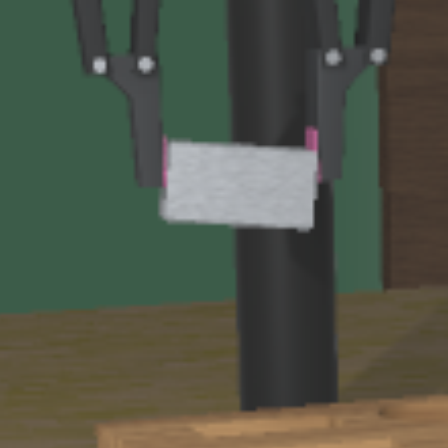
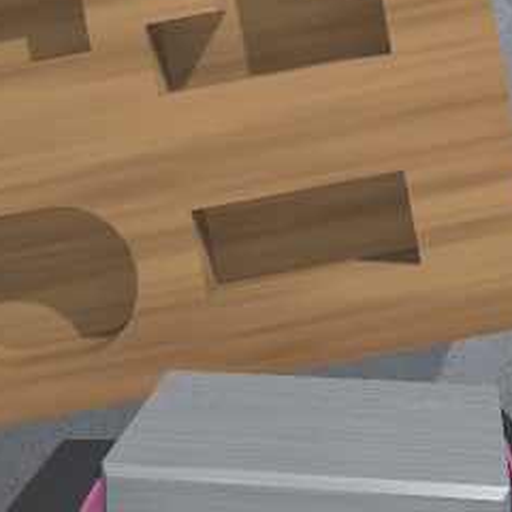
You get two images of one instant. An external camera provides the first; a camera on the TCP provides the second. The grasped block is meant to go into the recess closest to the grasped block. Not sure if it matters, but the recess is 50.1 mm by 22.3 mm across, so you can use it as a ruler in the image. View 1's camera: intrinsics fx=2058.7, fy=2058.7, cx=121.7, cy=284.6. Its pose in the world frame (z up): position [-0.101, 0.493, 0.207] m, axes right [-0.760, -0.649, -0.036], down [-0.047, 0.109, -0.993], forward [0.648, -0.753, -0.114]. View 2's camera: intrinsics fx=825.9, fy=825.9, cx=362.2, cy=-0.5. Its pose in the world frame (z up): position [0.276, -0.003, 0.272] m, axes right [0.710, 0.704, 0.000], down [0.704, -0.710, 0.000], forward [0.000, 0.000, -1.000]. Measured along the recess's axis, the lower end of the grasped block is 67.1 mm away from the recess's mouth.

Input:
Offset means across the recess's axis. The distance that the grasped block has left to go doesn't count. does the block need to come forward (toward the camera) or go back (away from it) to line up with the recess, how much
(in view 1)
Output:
forward, 11 mm

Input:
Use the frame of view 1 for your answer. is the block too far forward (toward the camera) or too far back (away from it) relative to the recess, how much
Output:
too far back, 11 mm

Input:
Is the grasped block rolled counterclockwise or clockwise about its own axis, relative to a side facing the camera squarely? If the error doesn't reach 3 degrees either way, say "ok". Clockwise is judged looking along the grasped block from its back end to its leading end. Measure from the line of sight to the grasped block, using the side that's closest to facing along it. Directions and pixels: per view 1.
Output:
counterclockwise

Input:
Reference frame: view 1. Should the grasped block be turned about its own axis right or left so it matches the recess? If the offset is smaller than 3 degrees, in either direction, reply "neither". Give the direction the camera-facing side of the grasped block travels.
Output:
right

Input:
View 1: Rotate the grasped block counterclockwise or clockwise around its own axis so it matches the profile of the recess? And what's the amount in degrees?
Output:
counterclockwise, 10.7 degrees

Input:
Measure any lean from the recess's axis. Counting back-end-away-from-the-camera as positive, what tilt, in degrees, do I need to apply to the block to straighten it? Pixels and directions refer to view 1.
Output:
-1.8 degrees

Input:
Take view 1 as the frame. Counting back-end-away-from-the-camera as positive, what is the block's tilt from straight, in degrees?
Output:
1.8 degrees
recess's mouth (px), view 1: (269, 425)
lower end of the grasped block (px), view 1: (234, 223)
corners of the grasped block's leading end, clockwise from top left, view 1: (161, 217), (299, 226), (308, 229), (167, 221)
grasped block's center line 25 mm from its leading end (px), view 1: (239, 149)
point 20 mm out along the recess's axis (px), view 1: (268, 366)
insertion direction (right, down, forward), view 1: [0.04, 0.99, 0.11]
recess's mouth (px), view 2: (305, 237)
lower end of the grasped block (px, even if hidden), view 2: (330, 445)
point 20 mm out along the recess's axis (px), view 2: (299, 265)
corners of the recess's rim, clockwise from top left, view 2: (190, 210), (403, 170), (421, 265), (208, 305)
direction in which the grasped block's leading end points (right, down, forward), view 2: [0.10, -0.02, 0.99]
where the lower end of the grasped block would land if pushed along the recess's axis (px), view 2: (342, 288)
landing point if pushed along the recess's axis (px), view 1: (240, 420)

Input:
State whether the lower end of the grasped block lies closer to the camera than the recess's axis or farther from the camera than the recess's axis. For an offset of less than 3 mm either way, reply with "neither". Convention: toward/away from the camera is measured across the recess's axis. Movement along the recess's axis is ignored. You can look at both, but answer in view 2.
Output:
farther

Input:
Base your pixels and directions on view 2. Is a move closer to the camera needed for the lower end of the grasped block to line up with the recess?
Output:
yes
